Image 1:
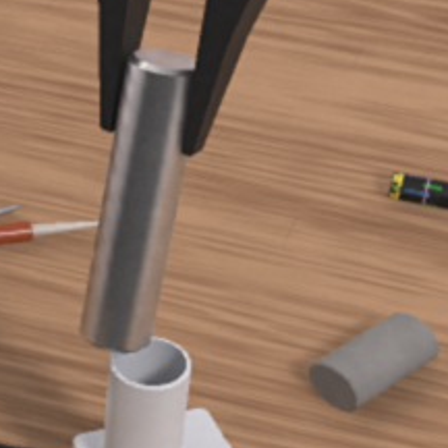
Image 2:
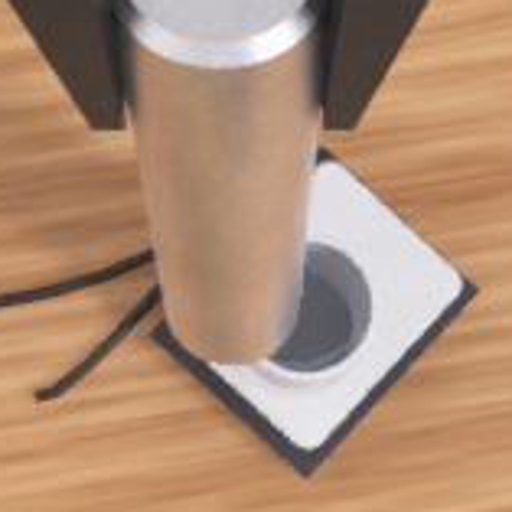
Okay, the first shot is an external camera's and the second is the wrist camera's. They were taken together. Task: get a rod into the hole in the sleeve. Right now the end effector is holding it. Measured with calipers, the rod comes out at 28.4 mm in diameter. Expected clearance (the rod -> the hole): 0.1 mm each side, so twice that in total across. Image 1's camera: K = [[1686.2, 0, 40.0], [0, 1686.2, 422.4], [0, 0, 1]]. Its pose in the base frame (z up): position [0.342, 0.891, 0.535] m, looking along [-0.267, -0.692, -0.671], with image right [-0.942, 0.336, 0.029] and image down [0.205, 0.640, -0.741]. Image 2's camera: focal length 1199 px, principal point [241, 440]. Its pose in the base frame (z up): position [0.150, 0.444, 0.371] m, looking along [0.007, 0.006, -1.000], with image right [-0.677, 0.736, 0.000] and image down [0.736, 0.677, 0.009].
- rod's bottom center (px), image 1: [114, 339]
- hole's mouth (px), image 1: [150, 361]
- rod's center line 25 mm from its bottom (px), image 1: [125, 280]
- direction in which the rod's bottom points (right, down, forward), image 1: [-0.15, 0.88, 0.46]
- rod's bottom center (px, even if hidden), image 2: [232, 305]
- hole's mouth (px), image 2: [306, 307]
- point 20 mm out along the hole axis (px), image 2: [311, 296]
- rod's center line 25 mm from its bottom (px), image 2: [230, 256]
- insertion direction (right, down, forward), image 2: [0.00, -0.01, 1.00]
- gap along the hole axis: 4.9 mm
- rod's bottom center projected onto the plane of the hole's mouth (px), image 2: [232, 308]
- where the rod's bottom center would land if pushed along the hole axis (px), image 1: [113, 349]

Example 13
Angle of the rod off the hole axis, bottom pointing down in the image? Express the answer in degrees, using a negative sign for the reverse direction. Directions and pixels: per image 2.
16

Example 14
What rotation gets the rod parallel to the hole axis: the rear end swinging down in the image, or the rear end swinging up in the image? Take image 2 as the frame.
down

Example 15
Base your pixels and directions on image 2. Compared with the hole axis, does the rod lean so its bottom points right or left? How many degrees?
0°
